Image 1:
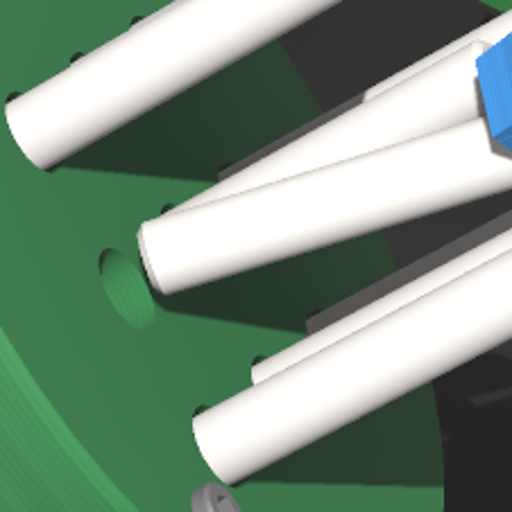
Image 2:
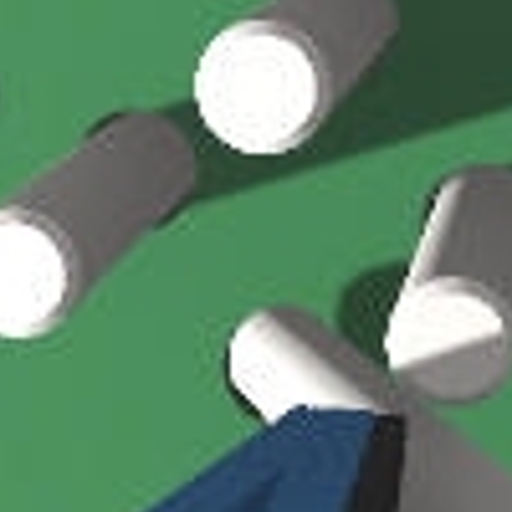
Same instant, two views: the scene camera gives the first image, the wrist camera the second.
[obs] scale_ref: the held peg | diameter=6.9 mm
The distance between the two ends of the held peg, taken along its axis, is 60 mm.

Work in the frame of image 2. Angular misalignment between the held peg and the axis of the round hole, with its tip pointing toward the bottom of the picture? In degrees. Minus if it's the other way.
0
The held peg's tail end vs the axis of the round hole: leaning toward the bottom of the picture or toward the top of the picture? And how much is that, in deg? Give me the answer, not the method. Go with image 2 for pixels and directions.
0°
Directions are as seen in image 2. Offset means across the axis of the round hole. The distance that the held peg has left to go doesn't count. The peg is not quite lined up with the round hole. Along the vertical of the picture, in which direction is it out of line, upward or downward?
Upward
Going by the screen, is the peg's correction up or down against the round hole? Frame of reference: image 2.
The correction is down on the screen.
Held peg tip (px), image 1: (147, 261)
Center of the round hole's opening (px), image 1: (127, 289)
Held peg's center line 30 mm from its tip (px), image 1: (468, 161)
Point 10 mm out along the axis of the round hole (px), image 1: (216, 240)
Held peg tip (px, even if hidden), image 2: (278, 354)
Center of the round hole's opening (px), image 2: (284, 368)
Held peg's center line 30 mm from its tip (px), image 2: (414, 476)
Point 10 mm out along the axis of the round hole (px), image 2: (265, 405)
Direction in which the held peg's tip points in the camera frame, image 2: [-0.34, -0.26, 0.91]
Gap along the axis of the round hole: 2.7 mm
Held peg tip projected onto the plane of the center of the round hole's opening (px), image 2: (283, 345)
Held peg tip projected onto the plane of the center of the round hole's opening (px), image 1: (123, 274)
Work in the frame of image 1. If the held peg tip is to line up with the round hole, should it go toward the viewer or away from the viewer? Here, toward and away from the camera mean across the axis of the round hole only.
Toward
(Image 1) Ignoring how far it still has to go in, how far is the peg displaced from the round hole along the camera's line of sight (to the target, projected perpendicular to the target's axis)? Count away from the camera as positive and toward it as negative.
+0.8 mm
